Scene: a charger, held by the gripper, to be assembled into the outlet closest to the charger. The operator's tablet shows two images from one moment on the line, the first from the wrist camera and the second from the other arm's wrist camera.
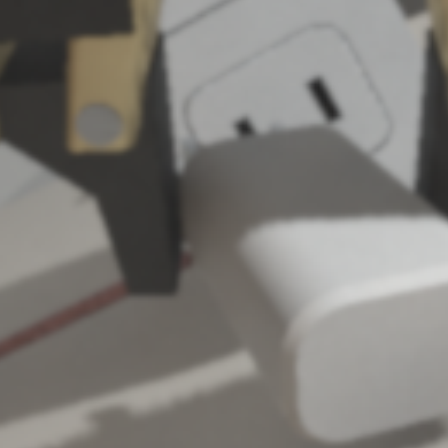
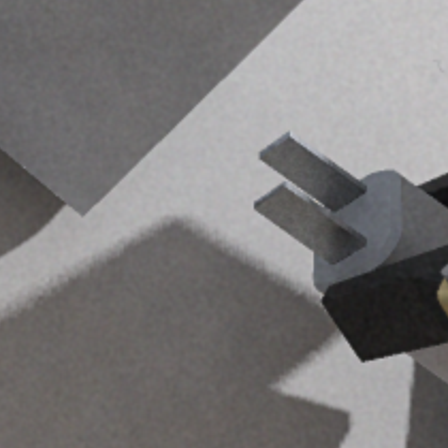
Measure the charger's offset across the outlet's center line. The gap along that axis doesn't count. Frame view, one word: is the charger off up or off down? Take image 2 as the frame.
down
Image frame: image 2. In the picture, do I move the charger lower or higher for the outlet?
Move it higher in the picture.
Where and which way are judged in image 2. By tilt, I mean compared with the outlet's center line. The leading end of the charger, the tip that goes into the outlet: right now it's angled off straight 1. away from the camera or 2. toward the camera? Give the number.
2
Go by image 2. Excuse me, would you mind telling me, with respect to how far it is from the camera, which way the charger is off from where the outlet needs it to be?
Too near the camera
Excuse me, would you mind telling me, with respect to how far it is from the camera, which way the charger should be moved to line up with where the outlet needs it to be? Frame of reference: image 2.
Farther from the camera
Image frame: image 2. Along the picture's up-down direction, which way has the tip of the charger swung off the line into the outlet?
Downward
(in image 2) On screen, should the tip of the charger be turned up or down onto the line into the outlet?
up
